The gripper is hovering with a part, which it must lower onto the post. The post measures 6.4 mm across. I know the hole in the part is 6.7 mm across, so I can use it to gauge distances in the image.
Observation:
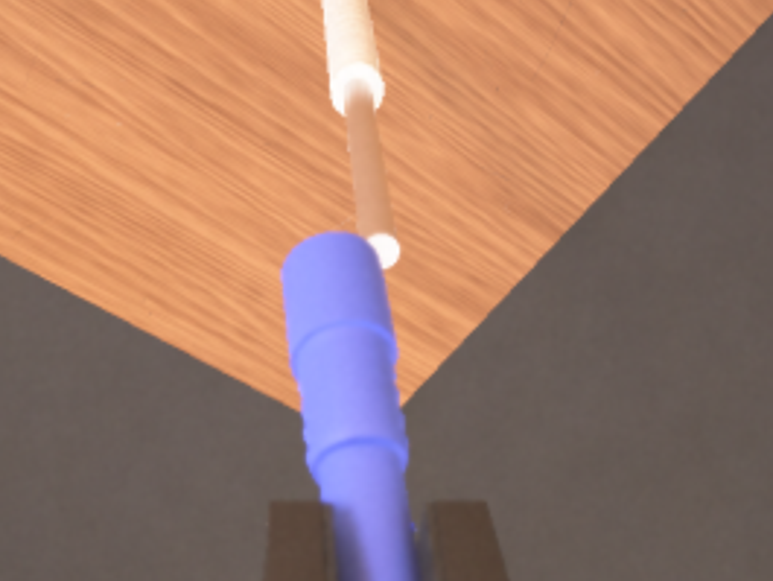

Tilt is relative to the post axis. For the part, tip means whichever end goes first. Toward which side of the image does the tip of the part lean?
Left

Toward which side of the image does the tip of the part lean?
Left

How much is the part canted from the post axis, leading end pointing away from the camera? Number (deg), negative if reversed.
-12

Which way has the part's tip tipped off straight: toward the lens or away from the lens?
Toward the lens, by 12°.

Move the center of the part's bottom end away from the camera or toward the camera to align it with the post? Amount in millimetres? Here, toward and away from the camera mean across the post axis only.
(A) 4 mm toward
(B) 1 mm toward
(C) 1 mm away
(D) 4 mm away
D

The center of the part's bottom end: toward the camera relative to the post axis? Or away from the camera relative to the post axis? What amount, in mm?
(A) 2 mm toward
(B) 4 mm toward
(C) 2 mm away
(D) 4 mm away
B

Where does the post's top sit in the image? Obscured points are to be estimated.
(380, 252)

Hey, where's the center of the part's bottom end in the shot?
(331, 271)

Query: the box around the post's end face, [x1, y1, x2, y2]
[361, 234, 399, 269]

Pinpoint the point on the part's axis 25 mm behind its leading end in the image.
(348, 392)

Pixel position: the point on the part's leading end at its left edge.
(282, 279)

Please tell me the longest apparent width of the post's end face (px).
39

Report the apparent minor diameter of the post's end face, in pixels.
34

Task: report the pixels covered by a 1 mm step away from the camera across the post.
5.4

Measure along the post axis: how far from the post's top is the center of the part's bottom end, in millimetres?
11 mm

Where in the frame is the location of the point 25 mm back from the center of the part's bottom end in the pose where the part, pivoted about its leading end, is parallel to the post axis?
(338, 367)

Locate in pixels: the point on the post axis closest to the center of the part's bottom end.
(385, 288)

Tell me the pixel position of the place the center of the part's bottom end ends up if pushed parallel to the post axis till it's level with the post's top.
(329, 236)
